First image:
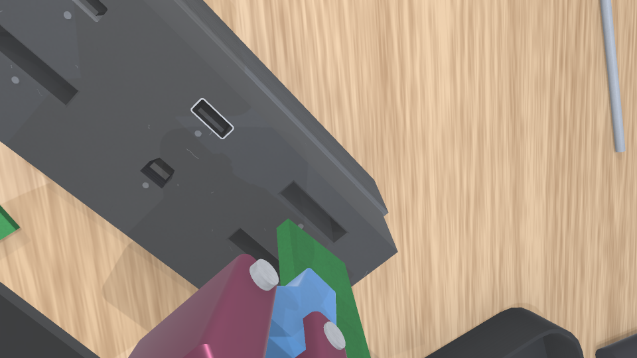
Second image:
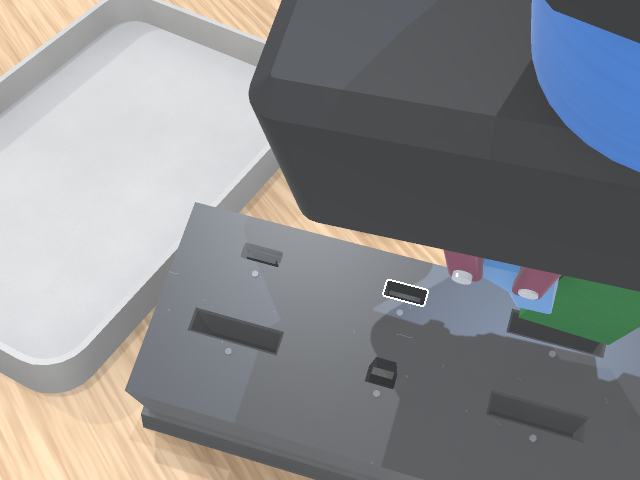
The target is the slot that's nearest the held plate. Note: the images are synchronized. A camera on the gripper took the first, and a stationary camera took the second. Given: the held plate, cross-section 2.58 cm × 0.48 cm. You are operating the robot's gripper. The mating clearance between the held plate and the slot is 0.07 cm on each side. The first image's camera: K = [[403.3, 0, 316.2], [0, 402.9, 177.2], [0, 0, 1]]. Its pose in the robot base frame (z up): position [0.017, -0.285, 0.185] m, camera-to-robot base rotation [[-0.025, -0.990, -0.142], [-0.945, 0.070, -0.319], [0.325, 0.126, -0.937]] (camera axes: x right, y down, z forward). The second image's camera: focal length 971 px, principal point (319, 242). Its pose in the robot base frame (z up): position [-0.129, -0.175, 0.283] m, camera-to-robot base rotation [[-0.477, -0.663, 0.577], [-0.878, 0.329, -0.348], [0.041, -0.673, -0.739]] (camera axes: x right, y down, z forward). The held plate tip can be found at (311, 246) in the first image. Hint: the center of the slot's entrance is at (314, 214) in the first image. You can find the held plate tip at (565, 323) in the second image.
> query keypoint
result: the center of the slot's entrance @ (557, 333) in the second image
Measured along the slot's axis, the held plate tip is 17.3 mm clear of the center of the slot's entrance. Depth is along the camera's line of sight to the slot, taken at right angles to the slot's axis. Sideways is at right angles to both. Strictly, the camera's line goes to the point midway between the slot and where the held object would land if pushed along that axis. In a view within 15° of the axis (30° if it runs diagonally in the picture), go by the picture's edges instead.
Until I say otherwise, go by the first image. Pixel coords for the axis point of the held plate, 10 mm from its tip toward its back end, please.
(316, 268)
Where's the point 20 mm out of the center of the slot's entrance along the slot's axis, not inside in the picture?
(317, 246)
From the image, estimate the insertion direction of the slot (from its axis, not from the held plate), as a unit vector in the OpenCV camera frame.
[-0.05, -0.40, 0.92]
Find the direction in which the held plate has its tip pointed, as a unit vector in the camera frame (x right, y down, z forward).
[-0.13, -0.50, 0.86]
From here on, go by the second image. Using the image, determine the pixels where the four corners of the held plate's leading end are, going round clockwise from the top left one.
(522, 301), (611, 329), (608, 345), (518, 317)
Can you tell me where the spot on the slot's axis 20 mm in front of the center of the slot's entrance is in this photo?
(568, 313)
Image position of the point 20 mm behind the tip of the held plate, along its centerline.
(587, 306)
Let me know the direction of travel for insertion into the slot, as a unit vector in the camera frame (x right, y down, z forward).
[0.08, 0.35, 0.93]
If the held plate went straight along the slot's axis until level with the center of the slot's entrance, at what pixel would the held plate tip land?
(555, 339)
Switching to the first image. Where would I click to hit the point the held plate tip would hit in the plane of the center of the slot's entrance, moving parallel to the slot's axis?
(310, 218)
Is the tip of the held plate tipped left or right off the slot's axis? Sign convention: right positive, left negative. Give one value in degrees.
-4
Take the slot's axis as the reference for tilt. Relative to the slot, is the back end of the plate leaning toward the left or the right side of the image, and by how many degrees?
Toward the right side, 4 degrees
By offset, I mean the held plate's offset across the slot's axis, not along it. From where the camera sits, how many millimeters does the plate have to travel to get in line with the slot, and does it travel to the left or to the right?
1.6 mm, to the right
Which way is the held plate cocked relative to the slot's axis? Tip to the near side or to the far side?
near side
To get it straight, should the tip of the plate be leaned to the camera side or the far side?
Lean it 7° to the far side.
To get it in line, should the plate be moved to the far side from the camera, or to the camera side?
To the camera side, 1.3 mm.
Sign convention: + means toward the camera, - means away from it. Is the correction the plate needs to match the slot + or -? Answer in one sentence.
The correction is +.
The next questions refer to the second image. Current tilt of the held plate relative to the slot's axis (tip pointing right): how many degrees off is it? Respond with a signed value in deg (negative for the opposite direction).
-8
